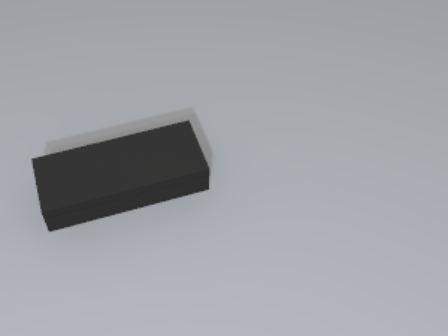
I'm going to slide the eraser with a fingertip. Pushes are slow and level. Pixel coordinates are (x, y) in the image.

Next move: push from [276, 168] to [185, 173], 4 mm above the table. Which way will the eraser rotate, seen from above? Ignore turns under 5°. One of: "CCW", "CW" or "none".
none

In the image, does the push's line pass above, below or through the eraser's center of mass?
Through it

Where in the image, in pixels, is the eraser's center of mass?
[121, 174]

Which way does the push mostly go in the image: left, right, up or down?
left
